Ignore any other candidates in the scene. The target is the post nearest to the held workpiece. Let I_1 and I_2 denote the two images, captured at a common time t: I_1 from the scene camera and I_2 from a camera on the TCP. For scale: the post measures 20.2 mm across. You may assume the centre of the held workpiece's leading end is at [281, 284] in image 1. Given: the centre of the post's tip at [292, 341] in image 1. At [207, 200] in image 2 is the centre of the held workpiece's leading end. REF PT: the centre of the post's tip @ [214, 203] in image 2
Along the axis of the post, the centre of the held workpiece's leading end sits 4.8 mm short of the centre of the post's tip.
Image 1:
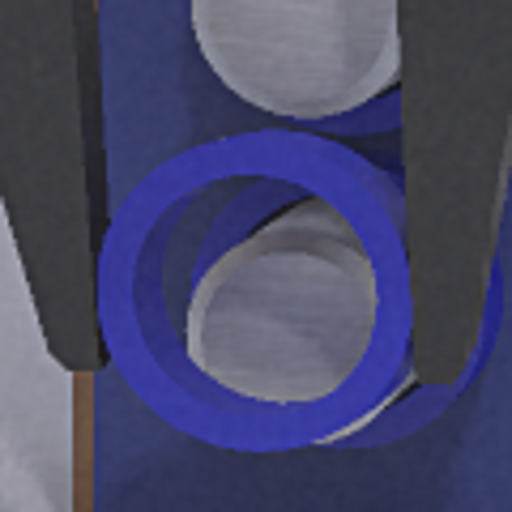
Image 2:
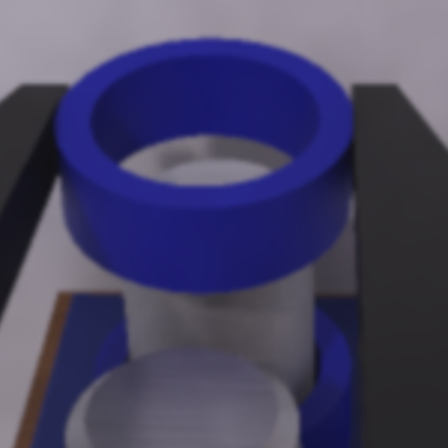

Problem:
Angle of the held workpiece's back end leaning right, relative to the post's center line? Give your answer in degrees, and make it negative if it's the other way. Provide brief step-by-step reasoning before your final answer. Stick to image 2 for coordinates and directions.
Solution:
Leading end at [207, 200]
10 mm back along its center line: [205, 117]
If it were straight, that would be at [203, 114]
The difference has a component of 2.3 px right
At about 10.49 px/mm, that's 2.3 / 10.49 = 0.2 mm
Its back end leans asin(0.2 / 10) = 1° that way, so its leading end points left
Final answer: 1
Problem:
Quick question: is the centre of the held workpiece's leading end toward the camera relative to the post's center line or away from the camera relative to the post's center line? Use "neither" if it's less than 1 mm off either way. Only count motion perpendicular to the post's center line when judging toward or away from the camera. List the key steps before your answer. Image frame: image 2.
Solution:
Image 2: leading end at [207, 200], post at [214, 203]
Image 1: leading end at [281, 284], post at [292, 341]
Let g be the gap along the axis, d the offset away from image 2's camera, and s the offset to the right in image 2
s ≈ -0.7 mm
In image 2 it looks 0.4 mm out along the axis: 0.82 g + 0.57 d = 0.4
In image 1 it looks -4.7 mm across the axis (down is positive): 0.83 d - 0.56 s = -4.7
Solving: g = 4.8 mm, d = -6.1 mm
Final answer: Toward
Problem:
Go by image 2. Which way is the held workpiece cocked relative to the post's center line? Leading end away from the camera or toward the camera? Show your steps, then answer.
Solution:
If it were straight, the held workpiece would be seen about 55° from end-on
It's seen about 52° from end-on
Its back end leans 55 - 52 = 3° toward the camera, so its leading end points away from the camera
Final answer: Away
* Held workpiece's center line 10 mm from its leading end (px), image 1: [255, 295]
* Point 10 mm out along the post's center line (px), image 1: [269, 359]
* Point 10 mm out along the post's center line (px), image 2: [210, 122]
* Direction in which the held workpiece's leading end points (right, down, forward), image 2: [-0.02, 0.84, 0.54]
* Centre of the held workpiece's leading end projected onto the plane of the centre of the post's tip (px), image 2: [209, 239]
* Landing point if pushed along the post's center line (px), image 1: [292, 276]
